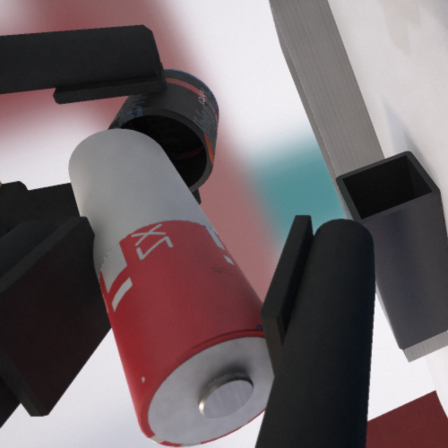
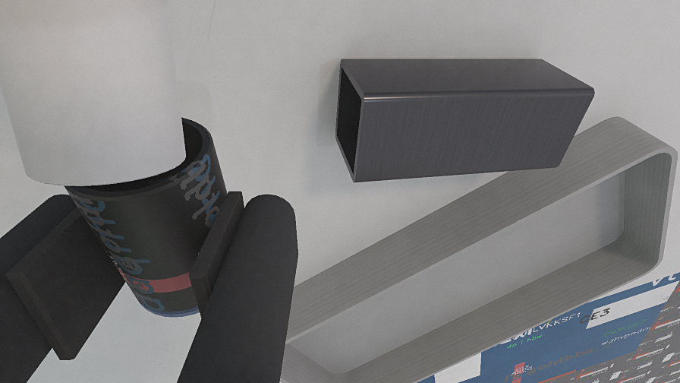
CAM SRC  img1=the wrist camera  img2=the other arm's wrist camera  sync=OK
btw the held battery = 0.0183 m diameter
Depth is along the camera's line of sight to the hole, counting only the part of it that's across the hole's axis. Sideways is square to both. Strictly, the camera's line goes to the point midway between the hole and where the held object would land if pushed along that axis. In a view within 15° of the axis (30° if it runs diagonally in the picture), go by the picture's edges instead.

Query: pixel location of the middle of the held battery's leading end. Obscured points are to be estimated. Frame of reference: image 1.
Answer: [121, 169]
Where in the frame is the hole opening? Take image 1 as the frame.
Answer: [160, 156]
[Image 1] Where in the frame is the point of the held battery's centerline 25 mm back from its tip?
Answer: [148, 227]
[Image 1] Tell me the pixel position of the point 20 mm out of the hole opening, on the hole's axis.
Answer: [145, 201]
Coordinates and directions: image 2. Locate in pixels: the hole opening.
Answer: [139, 151]
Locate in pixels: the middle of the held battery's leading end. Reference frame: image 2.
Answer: [112, 163]
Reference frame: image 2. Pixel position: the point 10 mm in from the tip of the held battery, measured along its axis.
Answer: [97, 86]
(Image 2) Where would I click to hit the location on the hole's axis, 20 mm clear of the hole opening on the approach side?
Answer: [79, 13]
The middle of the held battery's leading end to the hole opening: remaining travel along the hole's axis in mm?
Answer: 3 mm
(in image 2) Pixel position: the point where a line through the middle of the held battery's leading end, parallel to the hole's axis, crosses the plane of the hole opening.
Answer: [122, 182]
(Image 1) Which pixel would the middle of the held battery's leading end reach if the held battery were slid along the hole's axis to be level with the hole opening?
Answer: [124, 162]
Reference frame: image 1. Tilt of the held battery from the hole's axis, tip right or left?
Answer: left
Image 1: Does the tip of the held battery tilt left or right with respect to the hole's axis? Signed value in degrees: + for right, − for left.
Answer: -18
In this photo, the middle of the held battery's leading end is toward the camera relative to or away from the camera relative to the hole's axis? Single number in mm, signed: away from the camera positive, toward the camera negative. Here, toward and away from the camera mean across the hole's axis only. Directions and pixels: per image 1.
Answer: +5
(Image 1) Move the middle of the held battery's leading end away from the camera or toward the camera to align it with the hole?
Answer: toward
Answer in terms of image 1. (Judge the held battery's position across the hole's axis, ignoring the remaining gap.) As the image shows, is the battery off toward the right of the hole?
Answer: No
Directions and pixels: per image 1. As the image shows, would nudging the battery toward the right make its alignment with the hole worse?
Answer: No
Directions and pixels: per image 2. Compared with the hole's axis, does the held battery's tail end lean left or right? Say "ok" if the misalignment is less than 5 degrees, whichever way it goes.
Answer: right
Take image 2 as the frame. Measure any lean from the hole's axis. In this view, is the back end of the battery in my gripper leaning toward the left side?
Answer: No
